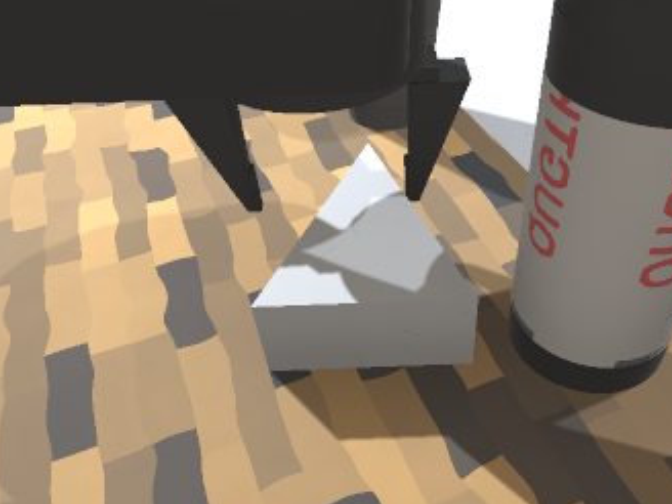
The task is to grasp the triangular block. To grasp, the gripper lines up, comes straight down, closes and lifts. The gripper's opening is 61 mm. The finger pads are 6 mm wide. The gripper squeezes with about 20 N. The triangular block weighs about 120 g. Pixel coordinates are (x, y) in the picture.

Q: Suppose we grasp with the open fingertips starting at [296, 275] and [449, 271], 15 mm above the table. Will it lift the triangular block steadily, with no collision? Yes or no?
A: Yes
